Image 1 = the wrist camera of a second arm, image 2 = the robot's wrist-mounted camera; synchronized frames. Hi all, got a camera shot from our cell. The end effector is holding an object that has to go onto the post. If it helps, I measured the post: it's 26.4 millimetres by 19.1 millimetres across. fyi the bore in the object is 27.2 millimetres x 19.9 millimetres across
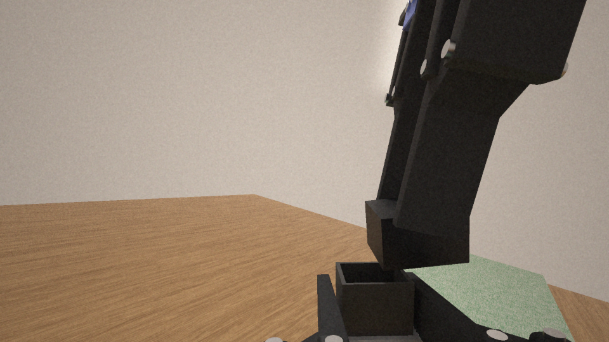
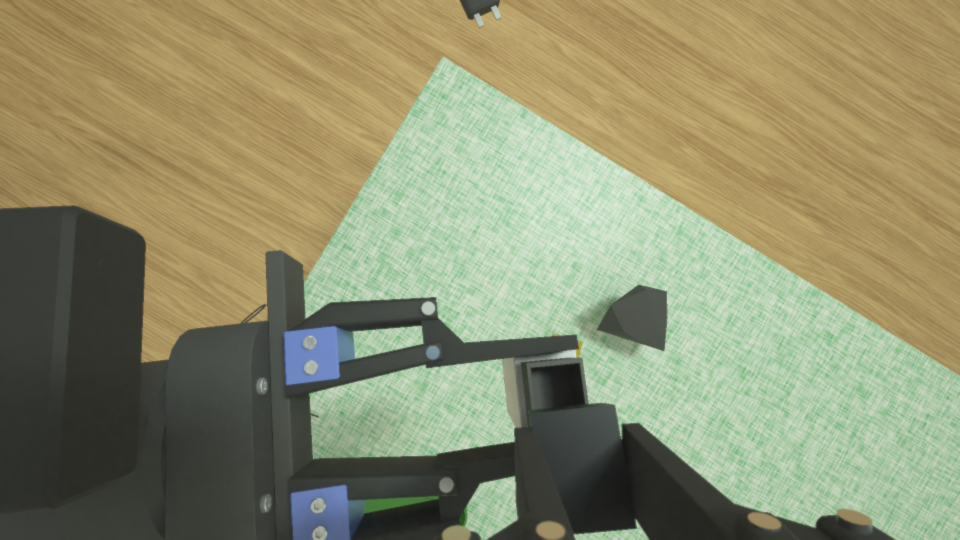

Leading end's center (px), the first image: (413, 252)
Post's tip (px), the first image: (371, 271)
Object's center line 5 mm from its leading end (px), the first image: (412, 240)
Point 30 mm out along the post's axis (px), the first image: (372, 197)
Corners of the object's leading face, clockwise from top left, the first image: (367, 244), (436, 237), (469, 263), (383, 272)
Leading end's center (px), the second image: (571, 457)
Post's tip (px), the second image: (559, 400)
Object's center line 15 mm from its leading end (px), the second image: (579, 465)
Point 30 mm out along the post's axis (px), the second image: (580, 412)
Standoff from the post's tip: 7.5 mm
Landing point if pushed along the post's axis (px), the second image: (566, 452)
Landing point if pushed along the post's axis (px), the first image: (412, 270)
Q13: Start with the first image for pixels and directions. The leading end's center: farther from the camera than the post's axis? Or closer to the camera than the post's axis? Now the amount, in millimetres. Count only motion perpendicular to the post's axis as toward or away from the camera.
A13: Farther, 5.5 mm
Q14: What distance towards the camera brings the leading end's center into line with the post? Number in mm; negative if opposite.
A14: +5.5
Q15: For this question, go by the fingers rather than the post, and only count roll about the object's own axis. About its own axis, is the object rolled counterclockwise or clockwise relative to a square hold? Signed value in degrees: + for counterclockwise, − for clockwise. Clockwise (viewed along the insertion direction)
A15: +4
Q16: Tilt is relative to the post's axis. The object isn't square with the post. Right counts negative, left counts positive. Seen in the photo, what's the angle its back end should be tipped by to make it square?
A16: -3°
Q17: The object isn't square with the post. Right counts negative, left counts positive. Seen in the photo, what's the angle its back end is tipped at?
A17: 3°
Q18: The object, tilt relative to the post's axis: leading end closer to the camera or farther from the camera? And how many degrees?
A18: Farther, 5°
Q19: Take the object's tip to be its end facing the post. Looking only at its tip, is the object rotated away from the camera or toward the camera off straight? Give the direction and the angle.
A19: Away from the camera, 5°
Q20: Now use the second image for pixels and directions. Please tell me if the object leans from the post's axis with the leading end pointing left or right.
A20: Right
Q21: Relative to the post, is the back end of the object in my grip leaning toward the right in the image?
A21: No
